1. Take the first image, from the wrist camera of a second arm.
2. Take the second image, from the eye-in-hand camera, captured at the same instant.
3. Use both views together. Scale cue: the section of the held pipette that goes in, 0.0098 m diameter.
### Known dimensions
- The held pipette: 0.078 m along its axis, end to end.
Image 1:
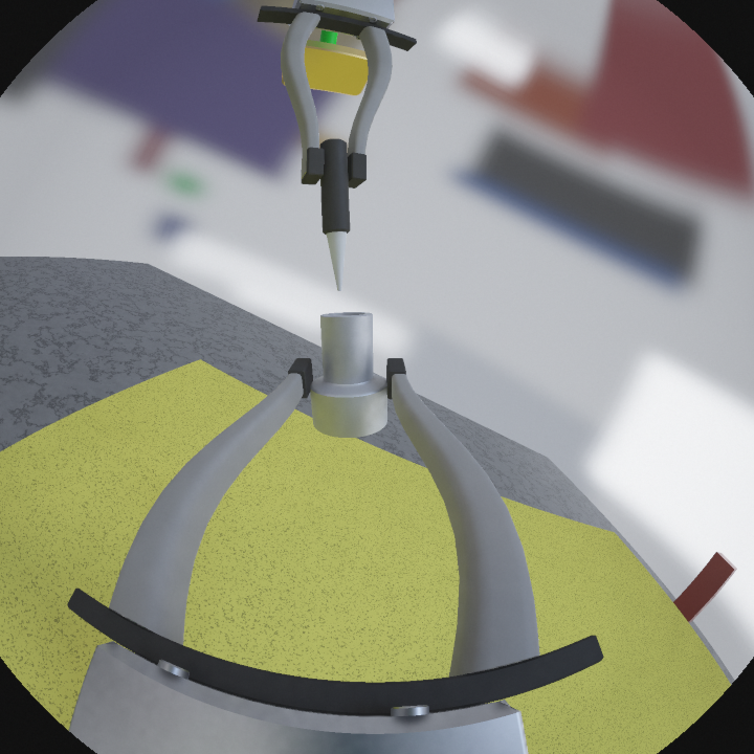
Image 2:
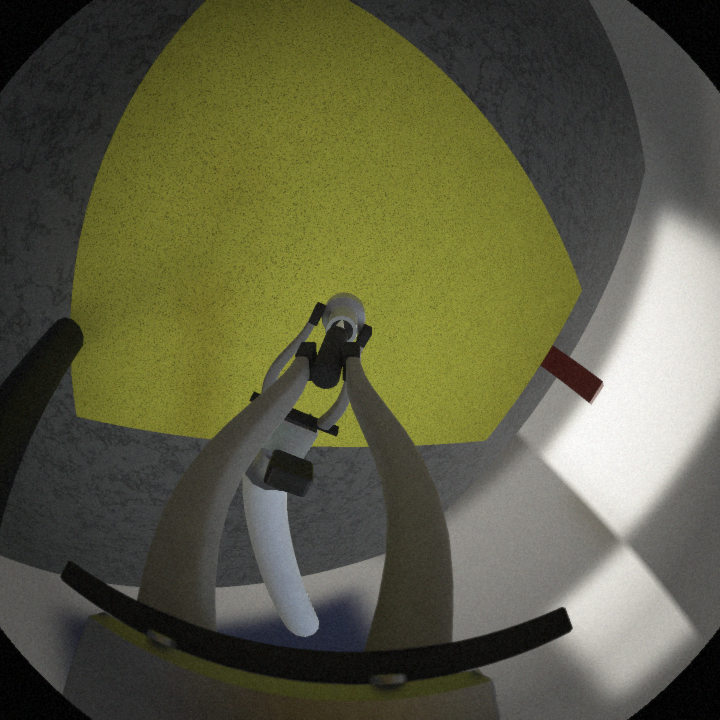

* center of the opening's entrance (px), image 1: [346, 314]
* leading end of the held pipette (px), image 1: [339, 291]
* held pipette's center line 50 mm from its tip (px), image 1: [334, 191]
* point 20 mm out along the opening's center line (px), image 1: [345, 270]
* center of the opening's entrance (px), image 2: [341, 331]
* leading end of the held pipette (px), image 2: [341, 321]
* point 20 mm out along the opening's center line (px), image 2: [340, 340]
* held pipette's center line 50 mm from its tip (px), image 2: [332, 351]
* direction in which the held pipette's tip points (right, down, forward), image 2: [0.04, -0.44, 0.90]
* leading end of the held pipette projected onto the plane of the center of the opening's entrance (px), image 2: [342, 317]
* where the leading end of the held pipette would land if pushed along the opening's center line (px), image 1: [340, 312]
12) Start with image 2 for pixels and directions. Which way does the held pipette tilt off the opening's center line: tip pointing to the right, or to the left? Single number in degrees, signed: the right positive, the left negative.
3
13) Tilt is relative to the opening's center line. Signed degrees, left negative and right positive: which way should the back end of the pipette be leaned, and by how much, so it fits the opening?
+3°
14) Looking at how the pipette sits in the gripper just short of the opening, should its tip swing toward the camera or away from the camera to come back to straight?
Its tip should swing 2° away from the camera.
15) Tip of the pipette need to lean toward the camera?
No
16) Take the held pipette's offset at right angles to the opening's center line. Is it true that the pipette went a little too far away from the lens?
No
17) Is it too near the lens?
Yes
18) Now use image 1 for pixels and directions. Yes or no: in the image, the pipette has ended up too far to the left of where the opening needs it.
Yes
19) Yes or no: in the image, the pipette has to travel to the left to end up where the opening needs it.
No
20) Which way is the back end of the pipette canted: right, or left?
It's canted left.
